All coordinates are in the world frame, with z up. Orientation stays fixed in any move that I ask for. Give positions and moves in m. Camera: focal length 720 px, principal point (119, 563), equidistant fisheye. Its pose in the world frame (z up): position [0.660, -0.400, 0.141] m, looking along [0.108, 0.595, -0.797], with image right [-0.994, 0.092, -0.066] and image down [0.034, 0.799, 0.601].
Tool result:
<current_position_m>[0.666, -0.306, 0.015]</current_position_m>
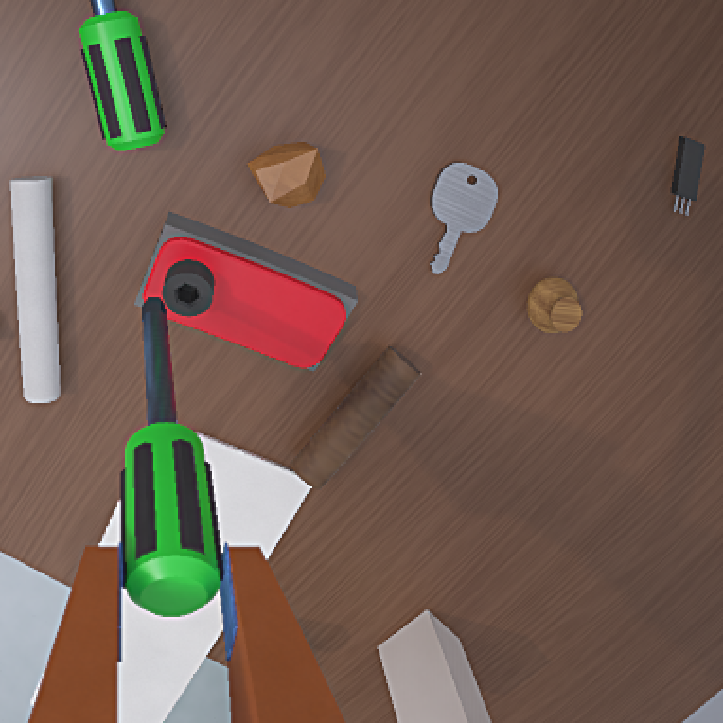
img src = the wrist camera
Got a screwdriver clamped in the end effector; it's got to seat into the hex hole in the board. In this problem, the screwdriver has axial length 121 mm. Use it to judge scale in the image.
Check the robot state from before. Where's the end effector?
[0.666, -0.306, 0.015]
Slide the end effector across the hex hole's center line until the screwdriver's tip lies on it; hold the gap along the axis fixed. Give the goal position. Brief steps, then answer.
Now at [0.666, -0.306, 0.015]
Move by [-0.010, 0.006, 0.000]
x: 0.666 - 0.010 = 0.656
y: -0.306 + 0.006 = -0.300
z: 0.015 + 0.000 = 0.015
Answer: [0.656, -0.300, 0.015]
